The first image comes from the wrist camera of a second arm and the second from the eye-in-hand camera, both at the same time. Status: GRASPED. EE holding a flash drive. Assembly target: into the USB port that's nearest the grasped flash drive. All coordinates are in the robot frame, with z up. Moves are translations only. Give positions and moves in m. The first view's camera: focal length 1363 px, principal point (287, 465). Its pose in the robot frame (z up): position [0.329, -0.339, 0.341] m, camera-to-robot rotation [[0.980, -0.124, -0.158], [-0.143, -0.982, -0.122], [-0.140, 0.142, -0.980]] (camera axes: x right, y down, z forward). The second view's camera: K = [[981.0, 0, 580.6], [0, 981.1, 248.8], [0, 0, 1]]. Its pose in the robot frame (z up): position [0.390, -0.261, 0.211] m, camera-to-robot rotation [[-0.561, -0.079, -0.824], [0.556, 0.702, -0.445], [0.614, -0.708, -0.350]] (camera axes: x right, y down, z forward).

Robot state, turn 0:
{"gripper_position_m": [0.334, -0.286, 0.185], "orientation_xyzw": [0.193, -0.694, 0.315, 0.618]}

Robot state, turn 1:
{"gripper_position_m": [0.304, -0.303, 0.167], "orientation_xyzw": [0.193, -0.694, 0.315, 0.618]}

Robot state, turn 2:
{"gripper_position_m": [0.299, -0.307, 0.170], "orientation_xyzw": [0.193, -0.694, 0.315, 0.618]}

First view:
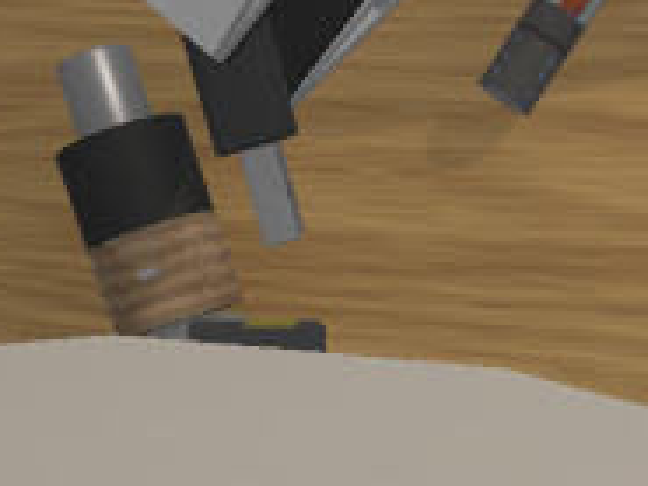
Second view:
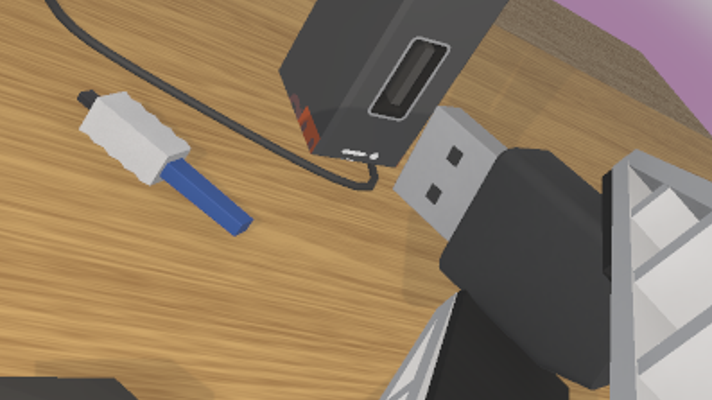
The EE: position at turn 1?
[0.304, -0.303, 0.167]
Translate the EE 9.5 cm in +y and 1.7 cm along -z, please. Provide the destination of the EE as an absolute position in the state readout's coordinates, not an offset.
[0.299, -0.212, 0.153]
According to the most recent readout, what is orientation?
[0.193, -0.694, 0.315, 0.618]
